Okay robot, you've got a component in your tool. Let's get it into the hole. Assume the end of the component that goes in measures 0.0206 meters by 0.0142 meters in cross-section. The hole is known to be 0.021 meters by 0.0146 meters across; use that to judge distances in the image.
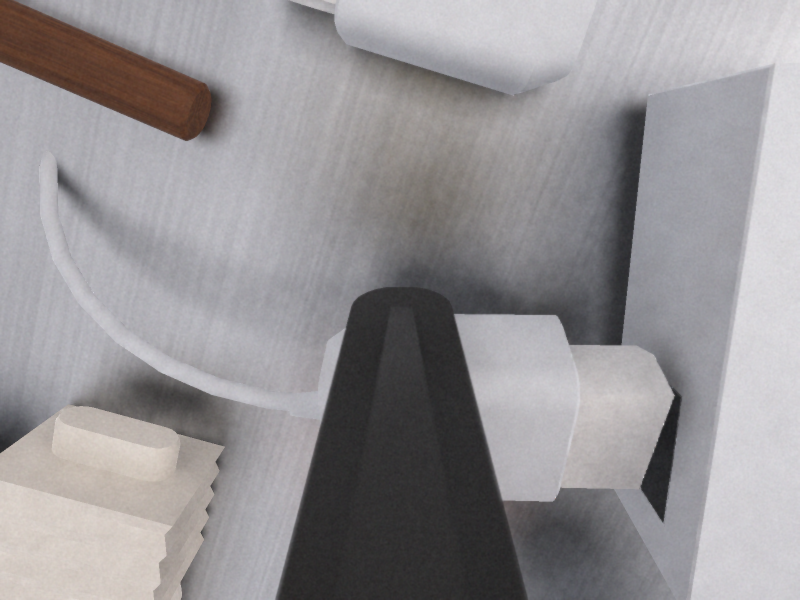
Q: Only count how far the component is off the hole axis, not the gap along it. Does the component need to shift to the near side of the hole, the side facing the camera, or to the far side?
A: far

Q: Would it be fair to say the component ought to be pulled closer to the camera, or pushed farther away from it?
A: pushed

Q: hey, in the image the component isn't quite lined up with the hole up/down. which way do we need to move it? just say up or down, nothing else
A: down

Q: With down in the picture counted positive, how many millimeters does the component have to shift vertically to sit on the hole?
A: 4.3 mm

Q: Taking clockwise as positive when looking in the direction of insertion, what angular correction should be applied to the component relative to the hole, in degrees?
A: -20.5°

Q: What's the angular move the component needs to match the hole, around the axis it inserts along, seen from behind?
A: 20.5 degrees counterclockwise

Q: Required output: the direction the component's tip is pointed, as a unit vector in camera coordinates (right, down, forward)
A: [1.00, 0.01, -0.03]

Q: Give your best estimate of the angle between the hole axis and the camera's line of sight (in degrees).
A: 68.4 degrees

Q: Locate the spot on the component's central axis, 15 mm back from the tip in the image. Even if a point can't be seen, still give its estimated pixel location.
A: (545, 408)

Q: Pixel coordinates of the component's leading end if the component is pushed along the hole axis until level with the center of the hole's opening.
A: (658, 410)

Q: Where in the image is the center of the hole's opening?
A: (652, 438)
